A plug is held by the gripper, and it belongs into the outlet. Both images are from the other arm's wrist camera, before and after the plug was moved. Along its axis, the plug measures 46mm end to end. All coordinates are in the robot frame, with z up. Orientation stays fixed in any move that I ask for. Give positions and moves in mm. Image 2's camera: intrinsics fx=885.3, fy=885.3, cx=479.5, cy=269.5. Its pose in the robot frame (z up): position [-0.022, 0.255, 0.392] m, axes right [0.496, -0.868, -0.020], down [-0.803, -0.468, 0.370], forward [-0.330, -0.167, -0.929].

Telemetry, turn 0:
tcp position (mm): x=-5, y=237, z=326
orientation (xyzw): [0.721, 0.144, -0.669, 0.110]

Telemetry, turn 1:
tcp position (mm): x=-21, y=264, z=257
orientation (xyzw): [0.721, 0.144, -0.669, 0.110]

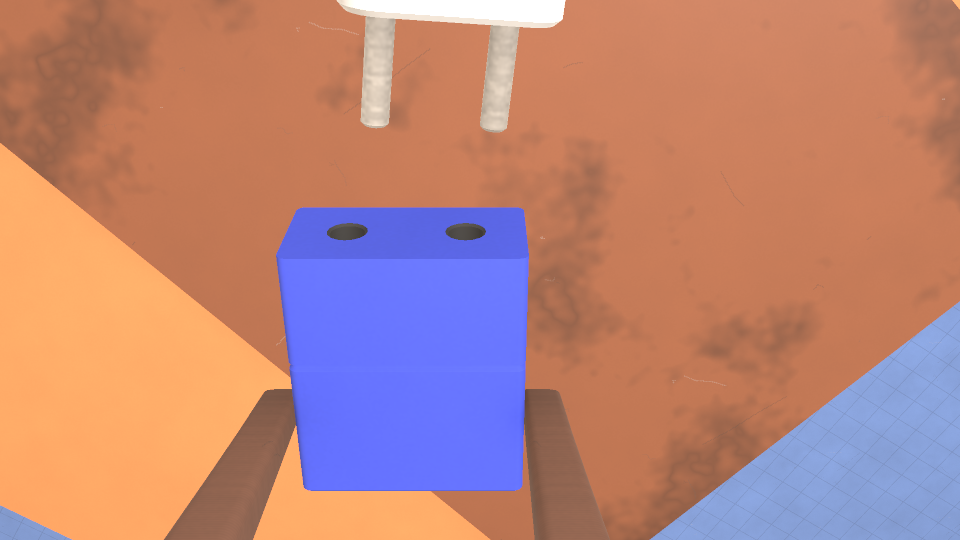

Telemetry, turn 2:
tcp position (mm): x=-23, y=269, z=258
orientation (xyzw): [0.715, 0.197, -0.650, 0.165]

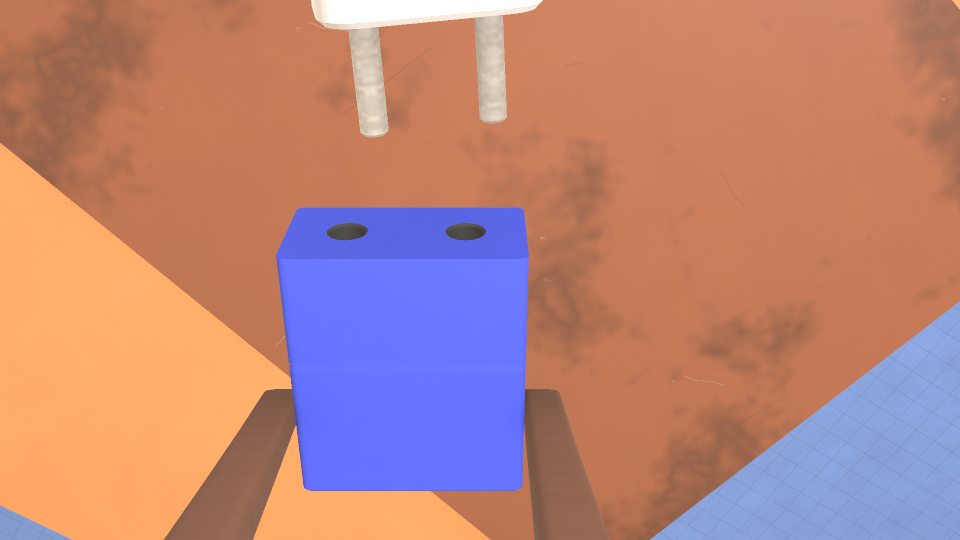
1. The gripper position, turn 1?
x=-21, y=264, z=257
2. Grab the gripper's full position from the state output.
x=-23, y=269, z=258
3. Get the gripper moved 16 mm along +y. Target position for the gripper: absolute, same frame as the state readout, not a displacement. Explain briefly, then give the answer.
Now at x=-23, y=269, z=258
Move by x=0, y=16, z=0
x: -23 + 0 = -23
y: 269 + 16 = 285
z: 258 + 0 = 258
Answer: x=-23, y=285, z=258
